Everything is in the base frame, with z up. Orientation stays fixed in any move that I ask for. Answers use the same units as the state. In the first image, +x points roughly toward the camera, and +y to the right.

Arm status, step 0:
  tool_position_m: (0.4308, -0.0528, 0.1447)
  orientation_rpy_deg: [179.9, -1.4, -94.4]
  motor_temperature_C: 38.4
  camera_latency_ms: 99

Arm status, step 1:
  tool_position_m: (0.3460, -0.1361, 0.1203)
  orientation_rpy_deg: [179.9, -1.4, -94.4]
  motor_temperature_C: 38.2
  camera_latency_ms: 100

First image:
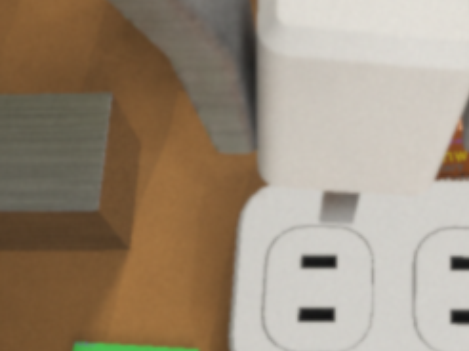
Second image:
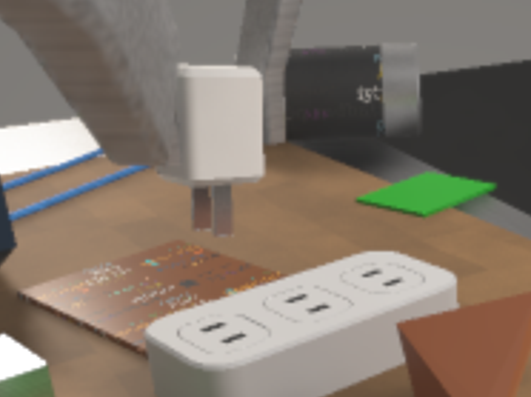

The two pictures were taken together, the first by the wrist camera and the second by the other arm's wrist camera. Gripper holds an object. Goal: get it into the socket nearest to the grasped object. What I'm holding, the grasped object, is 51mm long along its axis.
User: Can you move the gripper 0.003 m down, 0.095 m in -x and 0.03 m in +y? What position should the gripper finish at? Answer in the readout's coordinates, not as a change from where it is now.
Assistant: (0.2510, -0.1061, 0.1173)
